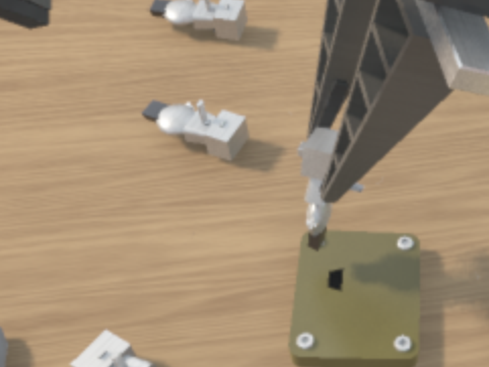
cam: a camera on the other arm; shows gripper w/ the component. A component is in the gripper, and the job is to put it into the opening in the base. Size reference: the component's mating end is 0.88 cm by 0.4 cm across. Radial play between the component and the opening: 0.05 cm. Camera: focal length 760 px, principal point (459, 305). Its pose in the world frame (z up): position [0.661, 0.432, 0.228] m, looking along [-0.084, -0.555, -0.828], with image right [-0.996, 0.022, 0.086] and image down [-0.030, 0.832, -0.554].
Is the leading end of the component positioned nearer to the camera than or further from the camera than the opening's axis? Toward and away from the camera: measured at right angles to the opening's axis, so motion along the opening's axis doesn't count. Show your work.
Tip at (316, 243), opening at (335, 279)
Gap along the axis ≈ 12.0 mm
Pushed straight in, it lands at (318, 264)
Its miss has a component of 16.5 px further from the camera
Scale that way ≈ 2.28 px/mm
Offset = 16.5 / 2.28 = 7.2 mm
=> further
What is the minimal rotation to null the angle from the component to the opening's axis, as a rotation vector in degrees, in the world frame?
[-16, 7, 0]
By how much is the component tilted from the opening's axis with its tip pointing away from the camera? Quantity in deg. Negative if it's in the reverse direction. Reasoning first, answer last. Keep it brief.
Tip at (316, 243)
30 mm back along its center line: (323, 167)
If it were straight, that would be at (309, 183)
The difference has a component of 17.8 px further from the camera
At about 2.35 px/mm, that's 17.8 / 2.35 = 7.6 mm
Its rear end leans asin(7.6 / 30) = 15° that way, so its tip points nearer to the camera
=> -15
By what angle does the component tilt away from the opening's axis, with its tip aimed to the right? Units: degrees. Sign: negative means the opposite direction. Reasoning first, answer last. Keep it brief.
Tip at (316, 243)
30 mm back along its center line: (323, 167)
If it were straight, that would be at (309, 183)
The difference has a component of 16.2 px to the right
At about 3.23 px/mm, that's 16.2 / 3.23 = 5.0 mm
Its rear end leans asin(5.0 / 30) = 10° that way, so its tip points to the left
=> -10
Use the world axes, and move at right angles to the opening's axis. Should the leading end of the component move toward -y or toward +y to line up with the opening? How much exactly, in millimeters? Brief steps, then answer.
Move to the right ≈ 5.3 mm, along [-0.99, -0.15, 0.00]
Move further from the camera ≈ -7.3 mm, along [0.15, -0.99, 0.00]
y: 5.3 × -0.15 + -7.3 × -0.99 = 6.4 mm
=> +y, 6.4 mm
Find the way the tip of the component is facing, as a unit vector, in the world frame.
[0.13, 0.28, -0.95]
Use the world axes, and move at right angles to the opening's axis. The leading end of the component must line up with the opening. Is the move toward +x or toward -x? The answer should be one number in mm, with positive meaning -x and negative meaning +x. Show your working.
Move to the right ≈ 5.3 mm, along [-0.99, -0.15, 0.00]
Move further from the camera ≈ -7.3 mm, along [0.15, -0.99, 0.00]
x: 5.3 × -0.99 + -7.3 × 0.15 = -6.3 mm
=> 6.3
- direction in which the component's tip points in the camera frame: [-0.20, 0.75, 0.63]
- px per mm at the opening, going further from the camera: 2.3
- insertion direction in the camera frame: [-0.09, 0.55, 0.83]
